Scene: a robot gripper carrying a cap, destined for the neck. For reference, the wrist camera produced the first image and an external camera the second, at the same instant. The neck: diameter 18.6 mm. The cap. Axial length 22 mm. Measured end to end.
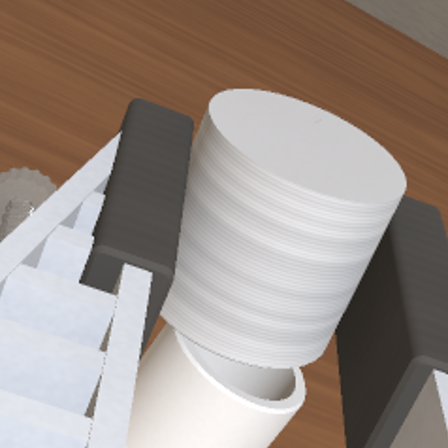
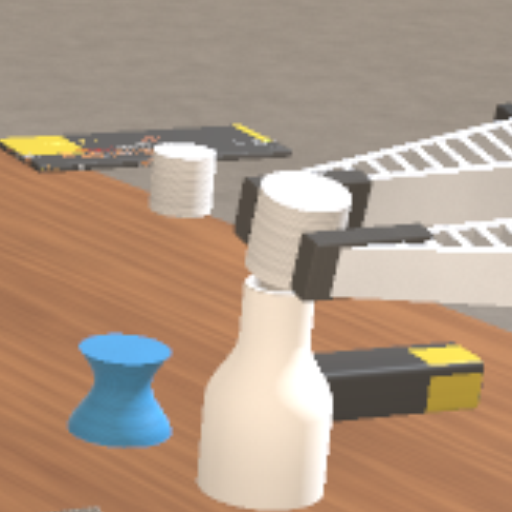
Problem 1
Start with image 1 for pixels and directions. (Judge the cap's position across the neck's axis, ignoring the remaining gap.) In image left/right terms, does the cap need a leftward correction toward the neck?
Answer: No
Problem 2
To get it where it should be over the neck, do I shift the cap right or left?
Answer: right
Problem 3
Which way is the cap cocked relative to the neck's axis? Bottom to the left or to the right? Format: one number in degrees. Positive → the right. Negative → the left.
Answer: 11
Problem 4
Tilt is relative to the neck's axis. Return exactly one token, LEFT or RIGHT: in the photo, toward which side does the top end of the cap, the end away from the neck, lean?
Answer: LEFT
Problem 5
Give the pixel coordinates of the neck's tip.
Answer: (242, 352)
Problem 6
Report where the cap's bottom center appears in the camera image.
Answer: (235, 305)
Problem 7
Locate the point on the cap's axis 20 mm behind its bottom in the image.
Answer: (301, 159)
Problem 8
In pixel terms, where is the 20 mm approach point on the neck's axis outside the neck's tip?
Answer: (338, 227)
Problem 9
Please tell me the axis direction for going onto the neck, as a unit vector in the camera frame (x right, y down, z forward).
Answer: [-0.55, 0.75, 0.38]
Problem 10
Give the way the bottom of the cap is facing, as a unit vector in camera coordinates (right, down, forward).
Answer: [-0.37, 0.83, 0.42]
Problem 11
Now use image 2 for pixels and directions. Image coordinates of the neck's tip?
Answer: (280, 283)
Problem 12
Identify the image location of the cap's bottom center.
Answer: (289, 269)
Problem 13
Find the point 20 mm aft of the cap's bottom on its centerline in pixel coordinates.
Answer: (304, 199)
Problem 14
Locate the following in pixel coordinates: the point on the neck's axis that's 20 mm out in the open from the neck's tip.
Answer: (287, 208)
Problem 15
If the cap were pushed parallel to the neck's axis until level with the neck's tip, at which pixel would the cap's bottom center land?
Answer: (287, 288)
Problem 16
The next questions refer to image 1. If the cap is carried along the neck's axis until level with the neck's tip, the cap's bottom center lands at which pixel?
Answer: (212, 335)
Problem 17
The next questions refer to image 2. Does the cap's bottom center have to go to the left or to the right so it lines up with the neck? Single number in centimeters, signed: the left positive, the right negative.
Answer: 0.2
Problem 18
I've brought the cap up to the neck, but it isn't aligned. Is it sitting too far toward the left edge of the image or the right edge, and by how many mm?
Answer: The right edge, 2 mm
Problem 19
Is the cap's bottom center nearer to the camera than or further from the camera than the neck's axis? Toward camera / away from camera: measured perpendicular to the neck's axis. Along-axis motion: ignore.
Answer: Nearer
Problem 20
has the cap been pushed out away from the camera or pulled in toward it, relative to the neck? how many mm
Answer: pulled in toward the camera, 4 mm
